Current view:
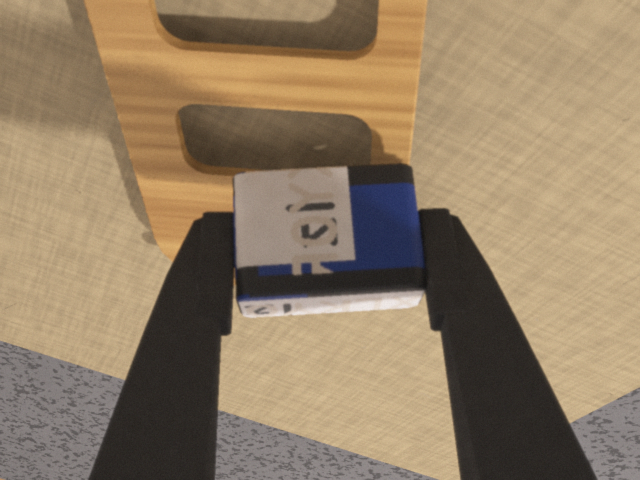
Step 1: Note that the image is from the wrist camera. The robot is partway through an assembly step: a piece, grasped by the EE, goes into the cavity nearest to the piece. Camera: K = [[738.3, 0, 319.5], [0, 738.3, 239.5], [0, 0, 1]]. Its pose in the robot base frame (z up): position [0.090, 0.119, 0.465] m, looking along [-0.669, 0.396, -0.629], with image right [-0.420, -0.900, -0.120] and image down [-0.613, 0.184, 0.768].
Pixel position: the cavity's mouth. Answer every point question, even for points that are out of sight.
(274, 146)

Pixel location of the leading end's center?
(322, 182)

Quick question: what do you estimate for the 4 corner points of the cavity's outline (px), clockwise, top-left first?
(171, 102), (373, 115), (369, 186), (186, 172)

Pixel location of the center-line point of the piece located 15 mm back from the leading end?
(327, 245)

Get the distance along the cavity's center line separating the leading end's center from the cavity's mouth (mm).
10.1 mm

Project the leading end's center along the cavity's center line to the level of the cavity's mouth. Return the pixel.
(327, 151)

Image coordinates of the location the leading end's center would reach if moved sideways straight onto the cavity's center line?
(266, 177)

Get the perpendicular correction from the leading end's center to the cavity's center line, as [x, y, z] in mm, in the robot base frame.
[5.4, 11.3, 0.0]

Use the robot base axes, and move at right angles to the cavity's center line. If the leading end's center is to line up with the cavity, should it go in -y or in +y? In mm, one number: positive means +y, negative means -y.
11.3

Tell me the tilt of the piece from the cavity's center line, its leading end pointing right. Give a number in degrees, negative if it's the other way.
-13

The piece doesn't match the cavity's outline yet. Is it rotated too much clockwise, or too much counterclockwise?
It's rotated too much clockwise.

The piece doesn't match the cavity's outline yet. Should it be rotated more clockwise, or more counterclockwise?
It should be rotated more counterclockwise.

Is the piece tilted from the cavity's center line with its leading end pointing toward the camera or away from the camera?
Toward

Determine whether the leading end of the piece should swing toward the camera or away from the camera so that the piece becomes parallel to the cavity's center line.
Away

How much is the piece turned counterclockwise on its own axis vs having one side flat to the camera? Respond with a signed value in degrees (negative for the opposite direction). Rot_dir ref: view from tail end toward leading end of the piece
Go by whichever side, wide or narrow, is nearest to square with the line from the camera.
-2

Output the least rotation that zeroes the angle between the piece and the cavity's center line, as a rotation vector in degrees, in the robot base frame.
[-2, 21, 0]

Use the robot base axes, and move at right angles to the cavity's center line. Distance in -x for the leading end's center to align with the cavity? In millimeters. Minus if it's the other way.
-5.4
